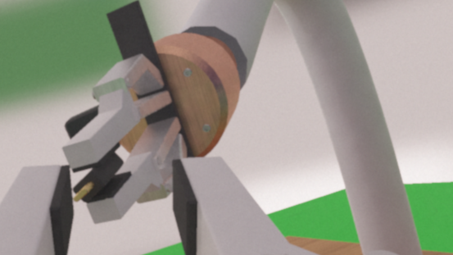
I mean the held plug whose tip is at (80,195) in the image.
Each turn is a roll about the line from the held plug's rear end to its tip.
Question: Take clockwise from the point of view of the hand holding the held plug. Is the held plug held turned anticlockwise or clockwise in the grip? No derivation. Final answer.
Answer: Clockwise

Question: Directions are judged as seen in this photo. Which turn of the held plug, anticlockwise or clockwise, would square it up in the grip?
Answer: Clockwise

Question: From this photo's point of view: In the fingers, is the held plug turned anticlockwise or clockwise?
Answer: Anticlockwise
